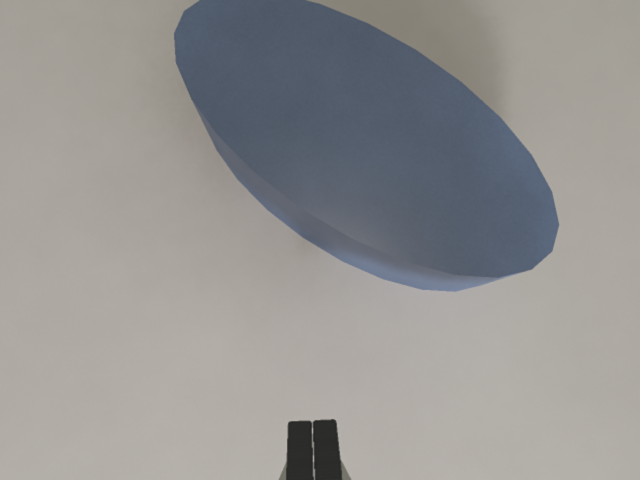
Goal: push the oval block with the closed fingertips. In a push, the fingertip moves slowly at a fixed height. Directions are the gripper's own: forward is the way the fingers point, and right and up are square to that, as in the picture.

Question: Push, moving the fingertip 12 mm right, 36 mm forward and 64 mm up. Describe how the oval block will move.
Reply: It slides along with almost no turn.

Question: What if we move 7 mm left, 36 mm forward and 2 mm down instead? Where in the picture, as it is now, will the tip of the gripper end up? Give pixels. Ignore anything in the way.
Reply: [291, 367]

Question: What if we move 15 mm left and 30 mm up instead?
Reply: [254, 339]

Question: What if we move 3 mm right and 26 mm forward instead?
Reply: [320, 376]

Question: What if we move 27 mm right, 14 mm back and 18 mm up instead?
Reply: [421, 404]

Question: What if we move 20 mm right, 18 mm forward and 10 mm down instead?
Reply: [373, 415]

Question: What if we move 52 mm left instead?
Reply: [128, 438]
